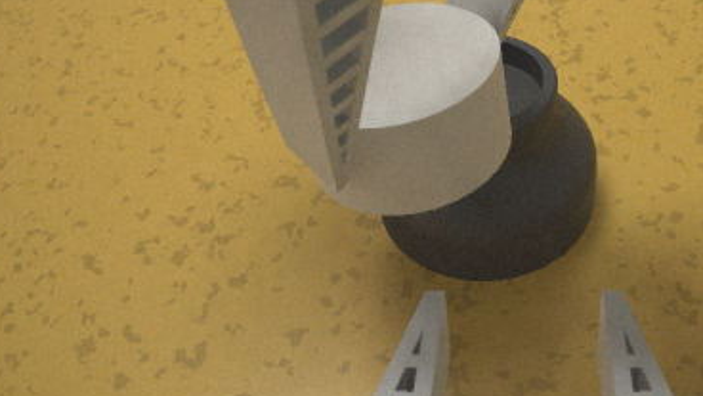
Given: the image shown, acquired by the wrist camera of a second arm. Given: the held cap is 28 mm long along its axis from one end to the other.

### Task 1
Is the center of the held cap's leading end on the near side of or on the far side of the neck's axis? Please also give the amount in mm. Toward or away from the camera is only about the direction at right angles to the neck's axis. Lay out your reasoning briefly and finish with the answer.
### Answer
Bottom at (410,142), neck at (478,78)
Gap along the axis ≈ 8.6 mm
Pushed straight on, it lands at (414,164)
Its miss has a component of 77.8 px to the near side
Scale that way ≈ 2.29 px/mm
Offset = 77.8 / 2.29 = 34.0 mm
Answer: 34.0 mm to the near side
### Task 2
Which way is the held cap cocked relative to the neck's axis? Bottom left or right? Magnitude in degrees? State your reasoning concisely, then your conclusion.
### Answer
Bottom at (410,142)
20 mm back along its center line: (396,83)
If it were straight, that would be at (401,87)
The difference has a component of 5.2 px left
At about 3.89 px/mm, that's 5.2 / 3.89 = 1.3 mm
Its upper end leans asin(1.3 / 20) = 4° that way, so its bottom points right
Answer: 4° right
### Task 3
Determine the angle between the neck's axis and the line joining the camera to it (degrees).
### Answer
50
